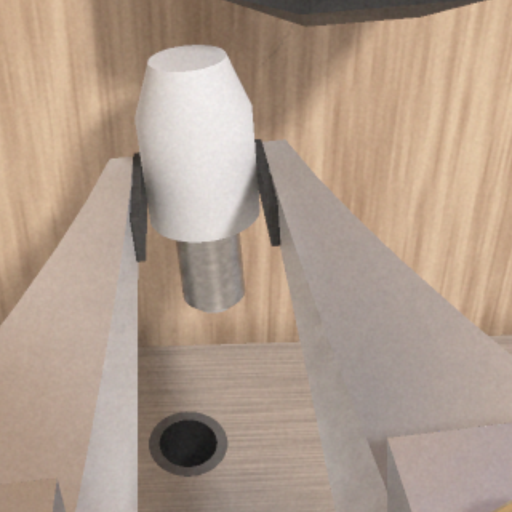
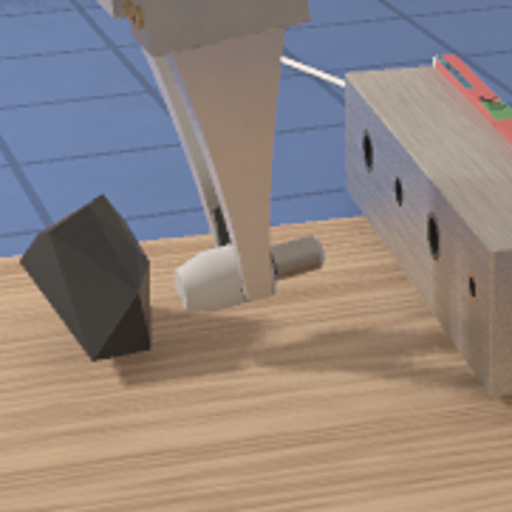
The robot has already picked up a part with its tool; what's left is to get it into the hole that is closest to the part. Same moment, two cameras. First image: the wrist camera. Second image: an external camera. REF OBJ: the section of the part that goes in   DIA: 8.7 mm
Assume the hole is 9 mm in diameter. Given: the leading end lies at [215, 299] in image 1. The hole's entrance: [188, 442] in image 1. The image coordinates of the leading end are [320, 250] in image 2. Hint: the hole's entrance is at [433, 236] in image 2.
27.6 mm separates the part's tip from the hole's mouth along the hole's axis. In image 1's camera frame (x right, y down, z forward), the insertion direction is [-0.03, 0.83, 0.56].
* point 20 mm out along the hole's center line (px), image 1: [189, 351]
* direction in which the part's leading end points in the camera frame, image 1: [0.09, 0.88, 0.46]
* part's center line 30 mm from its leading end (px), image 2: [202, 283]
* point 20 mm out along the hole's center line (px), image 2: [354, 244]
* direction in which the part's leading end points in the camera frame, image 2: [0.91, -0.24, 0.34]
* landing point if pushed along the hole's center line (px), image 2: [429, 239]
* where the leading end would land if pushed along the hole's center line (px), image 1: [210, 430]
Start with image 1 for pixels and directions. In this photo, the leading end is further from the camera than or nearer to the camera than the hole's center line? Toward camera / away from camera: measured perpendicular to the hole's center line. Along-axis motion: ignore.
further
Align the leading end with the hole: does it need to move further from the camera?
no
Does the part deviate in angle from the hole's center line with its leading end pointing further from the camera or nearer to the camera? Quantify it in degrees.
nearer, 7°
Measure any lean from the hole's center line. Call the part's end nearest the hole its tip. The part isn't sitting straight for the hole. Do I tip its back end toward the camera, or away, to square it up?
Toward
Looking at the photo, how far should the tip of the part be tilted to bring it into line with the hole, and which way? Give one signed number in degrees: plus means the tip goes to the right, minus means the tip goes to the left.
-7°
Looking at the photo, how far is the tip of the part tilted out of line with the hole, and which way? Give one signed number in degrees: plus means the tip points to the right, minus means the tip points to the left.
7°
